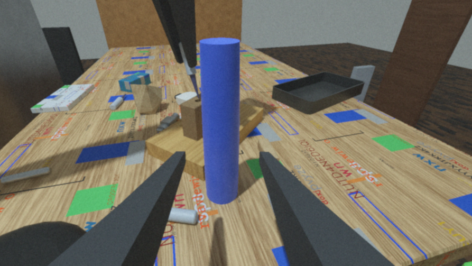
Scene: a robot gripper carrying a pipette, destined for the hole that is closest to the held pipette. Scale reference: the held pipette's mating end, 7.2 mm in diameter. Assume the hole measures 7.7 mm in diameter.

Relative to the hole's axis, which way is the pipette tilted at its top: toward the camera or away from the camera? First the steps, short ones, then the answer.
If it were straight, the pipette would be seen about 67° from end-on
It's seen about 79° from end-on
Its top leans 79 - 67 = 12° away from the camera, so its tip points toward the camera
Answer: Away
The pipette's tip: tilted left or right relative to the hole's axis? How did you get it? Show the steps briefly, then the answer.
Tip at (198, 98)
30 mm back along its center line: (192, 73)
If it were straight, that would be at (197, 74)
The difference has a component of 5.0 px left
At about 0.87 px/mm, that's 5.0 / 0.87 = 5.7 mm
Its top leans asin(5.7 / 30) = 11° that way, so its tip points right
Answer: Right
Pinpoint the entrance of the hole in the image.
(197, 100)
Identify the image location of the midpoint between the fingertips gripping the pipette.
(187, 64)
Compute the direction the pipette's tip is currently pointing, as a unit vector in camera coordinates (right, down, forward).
[0.23, 0.92, 0.31]
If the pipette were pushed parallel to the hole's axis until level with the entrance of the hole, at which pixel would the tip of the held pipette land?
(198, 100)
